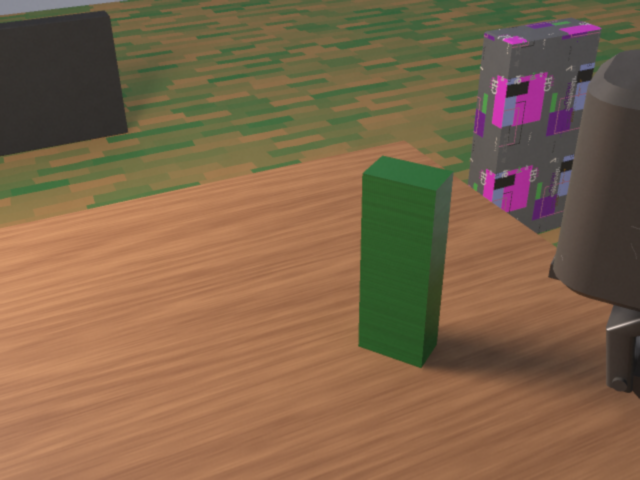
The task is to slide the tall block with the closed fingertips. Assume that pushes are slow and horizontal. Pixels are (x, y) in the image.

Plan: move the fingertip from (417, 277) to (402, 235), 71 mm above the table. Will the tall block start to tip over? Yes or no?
Yes
